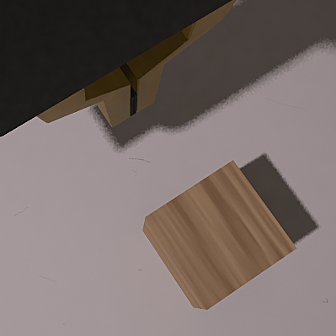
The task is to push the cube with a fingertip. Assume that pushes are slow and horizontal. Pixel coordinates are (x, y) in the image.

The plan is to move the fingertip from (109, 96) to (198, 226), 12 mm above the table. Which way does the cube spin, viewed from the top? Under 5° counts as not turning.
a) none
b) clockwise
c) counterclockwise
a
